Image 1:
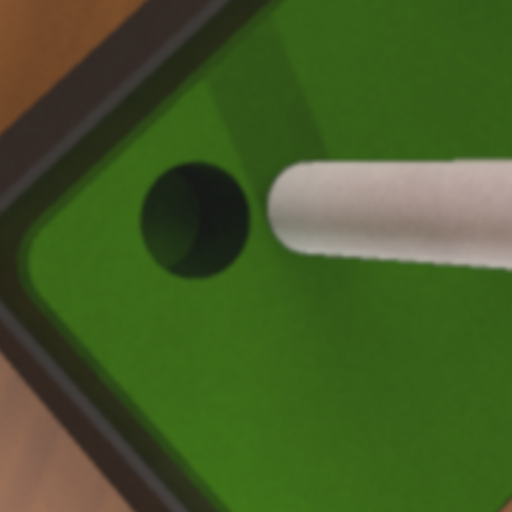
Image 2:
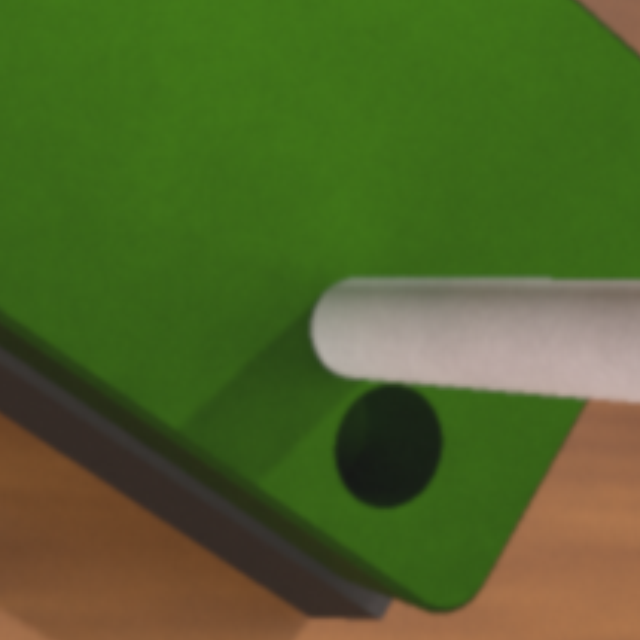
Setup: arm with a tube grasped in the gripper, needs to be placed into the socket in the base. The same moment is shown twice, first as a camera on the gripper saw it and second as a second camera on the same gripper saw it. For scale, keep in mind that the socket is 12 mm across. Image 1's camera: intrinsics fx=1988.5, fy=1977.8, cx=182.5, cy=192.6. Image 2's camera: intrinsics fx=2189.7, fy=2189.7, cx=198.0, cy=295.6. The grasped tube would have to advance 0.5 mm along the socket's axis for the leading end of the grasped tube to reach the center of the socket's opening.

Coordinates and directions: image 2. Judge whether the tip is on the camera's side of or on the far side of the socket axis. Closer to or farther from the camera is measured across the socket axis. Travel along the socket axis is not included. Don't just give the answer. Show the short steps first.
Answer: Image 2: tip at [355, 328], socket at [389, 446]
Image 1: tip at [308, 207], socket at [196, 220]
Let g be the gap along the axis, d the offset away from image 2's camera, and s the offset downward in image 2
s ≈ -10.2 mm
In image 2 it looks -5.8 mm out along the axis: 0.53 g + 0.85 d + 0.04 s = -5.8
In image 1 it looks 11.4 mm out along the axis: 0.36 g - 0.37 d - 0.86 s = 11.4
Solving: g = 0.5 mm, d = -6.6 mm
Answer: Camera's side
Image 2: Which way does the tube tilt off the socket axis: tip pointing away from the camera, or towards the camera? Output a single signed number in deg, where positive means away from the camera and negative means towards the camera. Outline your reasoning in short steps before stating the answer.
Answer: Tip at [355, 328]
30 mm back along its center line: [535, 336]
If it were straight, that would be at [541, 361]
The difference has a component of 10.7 px towards the camera
At about 10.21 px/mm, that's 10.7 / 10.21 = 1.0 mm
Its back end leans asin(1.0 / 30) = 2° that way, so its tip points away from the camera
Answer: +2
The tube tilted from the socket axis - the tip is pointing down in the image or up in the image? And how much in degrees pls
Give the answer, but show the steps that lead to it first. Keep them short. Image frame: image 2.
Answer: Tip at [355, 328]
30 mm back along its center line: [535, 336]
If it were straight, that would be at [541, 361]
The difference has a component of 22.6 px up in the image
At about 12.35 px/mm, that's 22.6 / 12.35 = 1.8 mm
Its back end leans asin(1.8 / 30) = 3° that way, so its tip points down in the image
Answer: 3° down
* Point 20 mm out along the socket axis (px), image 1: [275, 226]
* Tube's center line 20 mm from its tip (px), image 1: [410, 211]
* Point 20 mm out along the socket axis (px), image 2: [508, 478]
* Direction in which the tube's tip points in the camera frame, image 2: [-0.42, -0.01, 0.91]
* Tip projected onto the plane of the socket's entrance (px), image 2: [353, 327]
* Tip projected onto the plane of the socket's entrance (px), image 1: [306, 207]
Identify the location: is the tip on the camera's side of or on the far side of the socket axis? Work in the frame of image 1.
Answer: Far side
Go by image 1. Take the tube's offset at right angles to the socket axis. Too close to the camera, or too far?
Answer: Too far.
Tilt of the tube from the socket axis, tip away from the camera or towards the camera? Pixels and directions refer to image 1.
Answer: Towards
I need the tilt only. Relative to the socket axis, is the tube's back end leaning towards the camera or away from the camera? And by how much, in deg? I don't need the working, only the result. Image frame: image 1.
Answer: 4° away
